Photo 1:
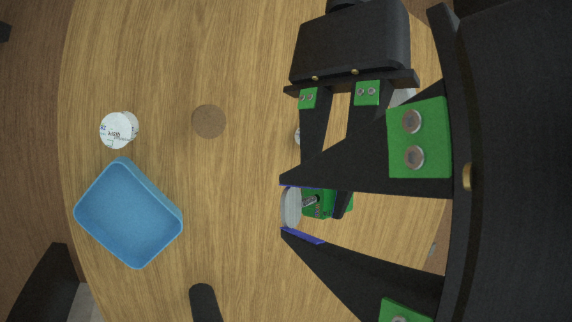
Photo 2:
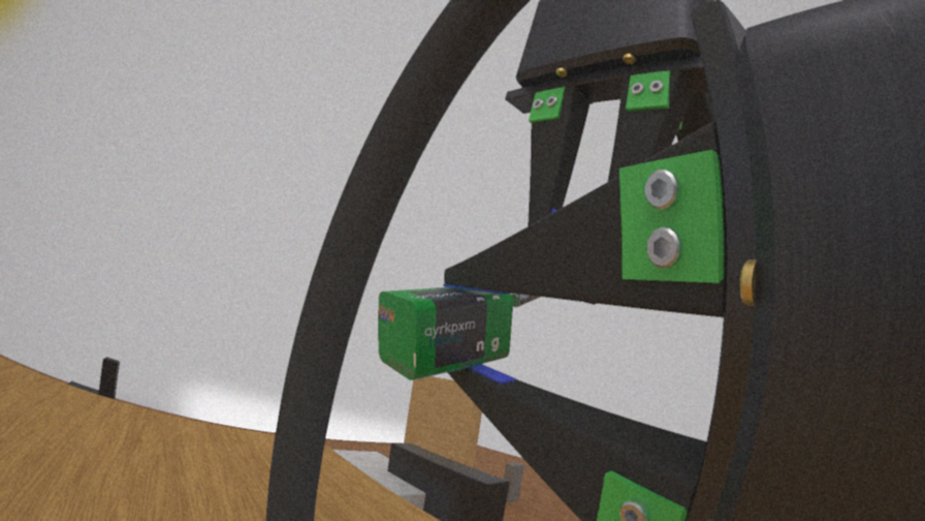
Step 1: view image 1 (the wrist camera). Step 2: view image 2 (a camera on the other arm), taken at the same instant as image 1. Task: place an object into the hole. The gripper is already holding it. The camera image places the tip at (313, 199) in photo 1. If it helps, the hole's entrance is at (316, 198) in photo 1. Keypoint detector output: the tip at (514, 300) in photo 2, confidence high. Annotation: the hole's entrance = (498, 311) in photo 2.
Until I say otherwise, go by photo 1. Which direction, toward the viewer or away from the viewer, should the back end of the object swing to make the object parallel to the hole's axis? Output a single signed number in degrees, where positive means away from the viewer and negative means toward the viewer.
10
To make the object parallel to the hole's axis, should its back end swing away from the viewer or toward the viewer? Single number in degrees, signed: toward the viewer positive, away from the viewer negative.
-10
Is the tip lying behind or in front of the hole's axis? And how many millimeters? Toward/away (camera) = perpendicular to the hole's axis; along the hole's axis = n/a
in front, 2.8 mm
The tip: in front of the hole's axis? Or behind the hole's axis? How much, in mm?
in front, 2.8 mm
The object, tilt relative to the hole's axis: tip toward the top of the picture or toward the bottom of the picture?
up
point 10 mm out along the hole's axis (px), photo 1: (306, 200)
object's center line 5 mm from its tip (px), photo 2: (524, 296)
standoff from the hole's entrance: 6.5 mm
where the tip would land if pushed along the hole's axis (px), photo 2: (500, 302)
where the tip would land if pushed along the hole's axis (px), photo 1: (320, 198)
